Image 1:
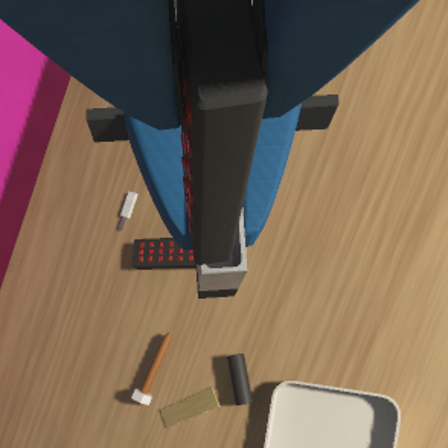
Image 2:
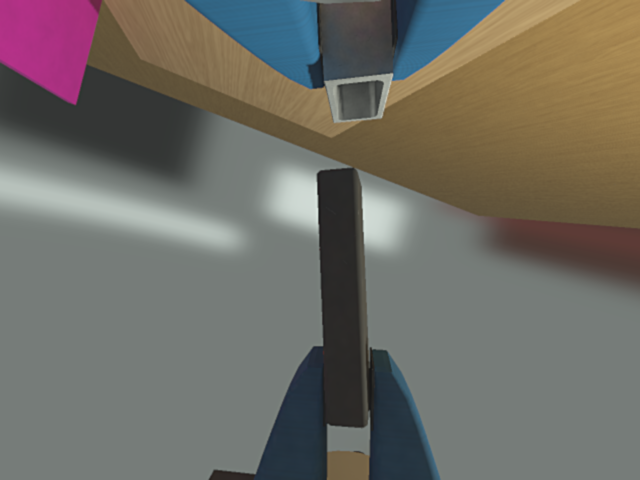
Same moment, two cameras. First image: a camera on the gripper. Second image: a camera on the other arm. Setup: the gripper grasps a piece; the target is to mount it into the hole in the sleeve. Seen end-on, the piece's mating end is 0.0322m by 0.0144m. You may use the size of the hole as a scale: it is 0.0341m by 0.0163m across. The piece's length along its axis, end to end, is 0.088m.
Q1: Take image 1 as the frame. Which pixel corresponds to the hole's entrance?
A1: [221, 230]
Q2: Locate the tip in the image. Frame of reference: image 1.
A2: [207, 224]
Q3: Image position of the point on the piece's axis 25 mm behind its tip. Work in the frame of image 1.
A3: [209, 191]
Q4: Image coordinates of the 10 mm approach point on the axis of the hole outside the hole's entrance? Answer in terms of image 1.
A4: [222, 221]
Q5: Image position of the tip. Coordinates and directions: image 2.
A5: [341, 178]
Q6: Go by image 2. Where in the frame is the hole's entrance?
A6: [357, 103]
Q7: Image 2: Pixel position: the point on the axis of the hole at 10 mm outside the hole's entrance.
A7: [359, 131]
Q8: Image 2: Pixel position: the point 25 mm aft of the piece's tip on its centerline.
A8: [343, 241]
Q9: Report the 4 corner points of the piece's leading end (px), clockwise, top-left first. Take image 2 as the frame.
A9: [318, 170], [354, 167], [359, 184], [331, 186]
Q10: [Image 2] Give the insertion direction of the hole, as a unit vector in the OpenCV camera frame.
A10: [-0.06, -1.00, -0.06]
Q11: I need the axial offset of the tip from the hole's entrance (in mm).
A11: 25.7 mm
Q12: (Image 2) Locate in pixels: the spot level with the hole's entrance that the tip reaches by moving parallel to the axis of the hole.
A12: [337, 111]
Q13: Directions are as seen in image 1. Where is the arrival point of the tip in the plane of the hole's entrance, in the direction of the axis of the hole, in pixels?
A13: [205, 245]
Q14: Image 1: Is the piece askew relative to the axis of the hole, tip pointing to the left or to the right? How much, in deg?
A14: right, 2°
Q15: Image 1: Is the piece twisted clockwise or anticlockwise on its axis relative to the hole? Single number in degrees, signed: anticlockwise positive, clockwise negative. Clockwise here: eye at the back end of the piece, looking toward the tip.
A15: 4
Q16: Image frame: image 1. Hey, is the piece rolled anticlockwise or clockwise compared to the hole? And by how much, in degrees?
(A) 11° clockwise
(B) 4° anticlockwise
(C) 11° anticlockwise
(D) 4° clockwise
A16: B
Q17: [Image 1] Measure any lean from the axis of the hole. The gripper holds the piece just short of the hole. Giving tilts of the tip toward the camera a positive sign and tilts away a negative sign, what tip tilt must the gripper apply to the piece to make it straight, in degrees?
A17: -5°
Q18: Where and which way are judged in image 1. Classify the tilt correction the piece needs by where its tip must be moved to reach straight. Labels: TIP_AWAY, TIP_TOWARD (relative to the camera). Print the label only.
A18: TIP_AWAY
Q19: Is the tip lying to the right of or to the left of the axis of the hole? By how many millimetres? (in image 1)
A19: left, 5.9 mm
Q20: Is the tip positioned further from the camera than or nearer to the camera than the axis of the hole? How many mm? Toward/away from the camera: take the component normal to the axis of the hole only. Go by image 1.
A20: nearer, 8.0 mm
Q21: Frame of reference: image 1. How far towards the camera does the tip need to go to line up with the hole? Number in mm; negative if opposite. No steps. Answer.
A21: -8.0
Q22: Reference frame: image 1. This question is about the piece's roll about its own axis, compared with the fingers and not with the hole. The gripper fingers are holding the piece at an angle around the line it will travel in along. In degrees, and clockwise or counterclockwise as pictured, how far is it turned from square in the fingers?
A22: 4 degrees, counterclockwise
